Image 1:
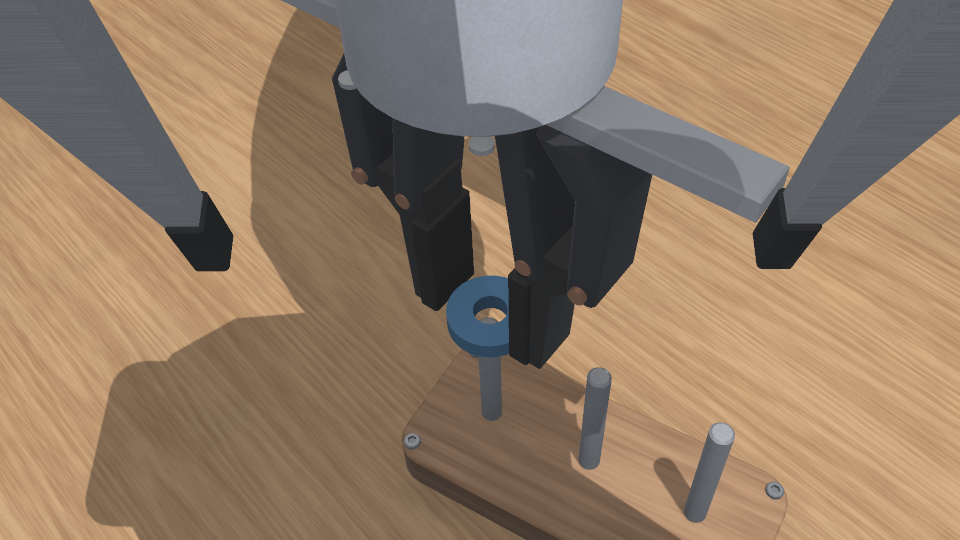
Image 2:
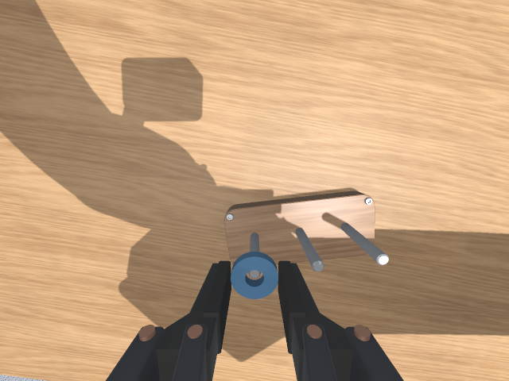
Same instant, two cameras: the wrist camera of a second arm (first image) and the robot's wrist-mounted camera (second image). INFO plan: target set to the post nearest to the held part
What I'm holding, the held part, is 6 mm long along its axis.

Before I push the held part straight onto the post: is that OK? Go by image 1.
Yes. It's lined up and straight, so push it straight on.
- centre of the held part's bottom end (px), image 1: (490, 321)
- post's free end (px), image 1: (488, 325)
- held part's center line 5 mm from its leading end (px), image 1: (490, 311)
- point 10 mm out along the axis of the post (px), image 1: (487, 304)
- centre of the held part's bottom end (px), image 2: (254, 271)
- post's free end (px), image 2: (254, 273)
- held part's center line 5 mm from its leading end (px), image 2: (254, 277)
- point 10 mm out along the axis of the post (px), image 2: (254, 285)
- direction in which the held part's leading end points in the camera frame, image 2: [0.00, -0.21, 0.98]
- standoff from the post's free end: 0.2 mm
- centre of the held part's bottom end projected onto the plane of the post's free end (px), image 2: (254, 271)
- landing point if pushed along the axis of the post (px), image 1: (490, 322)
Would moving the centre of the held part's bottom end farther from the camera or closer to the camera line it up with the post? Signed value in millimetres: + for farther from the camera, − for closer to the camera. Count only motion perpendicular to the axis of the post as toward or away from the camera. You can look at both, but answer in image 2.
1.3
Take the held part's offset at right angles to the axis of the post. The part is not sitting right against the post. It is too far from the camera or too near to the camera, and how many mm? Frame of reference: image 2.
Too near to the camera, by 1.3 mm.
